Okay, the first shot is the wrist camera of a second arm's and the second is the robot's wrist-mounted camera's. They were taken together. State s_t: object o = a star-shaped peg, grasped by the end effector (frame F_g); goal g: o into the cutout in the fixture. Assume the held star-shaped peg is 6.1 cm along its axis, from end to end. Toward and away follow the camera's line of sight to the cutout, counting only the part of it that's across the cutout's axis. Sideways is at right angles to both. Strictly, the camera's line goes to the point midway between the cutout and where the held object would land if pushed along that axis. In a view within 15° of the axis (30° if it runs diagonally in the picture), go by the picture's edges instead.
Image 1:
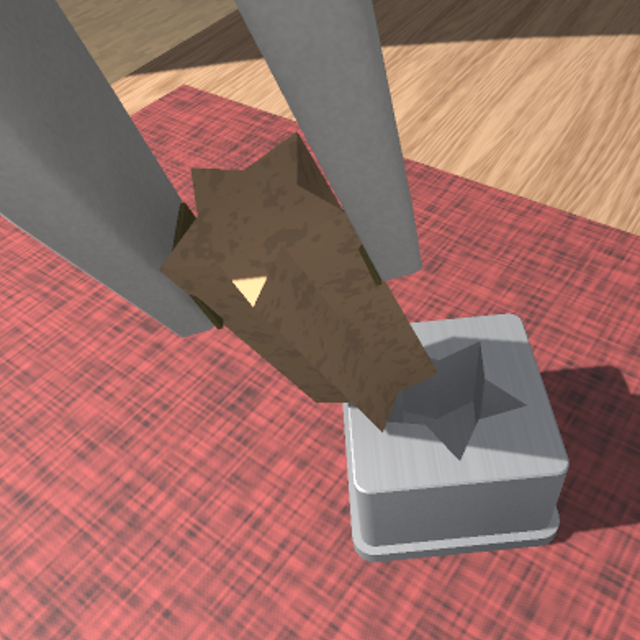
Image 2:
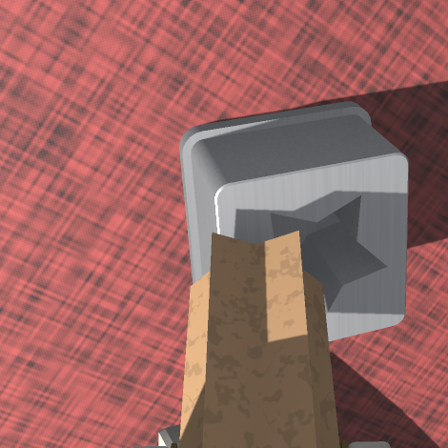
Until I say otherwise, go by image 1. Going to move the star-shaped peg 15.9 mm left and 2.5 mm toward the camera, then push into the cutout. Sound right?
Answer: Not yet. That move goes the wrong way. Swing the star-shaped peg's back end 14° right and 18° away from the camera, pivoting on its tip. Shift the star-shaped peg 15.9 mm right and 2.5 mm toward the camera. Then push it straight in.
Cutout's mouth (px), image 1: (446, 393)
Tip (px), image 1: (373, 369)
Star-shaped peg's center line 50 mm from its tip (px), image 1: (279, 254)
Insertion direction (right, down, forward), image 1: [0.06, 0.66, 0.75]
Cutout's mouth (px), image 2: (318, 261)
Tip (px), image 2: (256, 270)
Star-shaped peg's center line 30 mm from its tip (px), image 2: (258, 404)
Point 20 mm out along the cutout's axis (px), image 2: (354, 313)
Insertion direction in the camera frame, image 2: [-0.28, -0.33, 0.90]
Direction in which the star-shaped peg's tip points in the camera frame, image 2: [-0.02, -0.61, 0.80]
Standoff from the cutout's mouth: 5.2 mm
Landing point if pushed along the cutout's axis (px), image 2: (249, 258)
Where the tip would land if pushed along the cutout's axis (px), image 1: (374, 384)
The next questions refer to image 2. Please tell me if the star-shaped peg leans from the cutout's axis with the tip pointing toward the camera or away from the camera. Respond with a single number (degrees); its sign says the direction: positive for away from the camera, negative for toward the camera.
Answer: -9
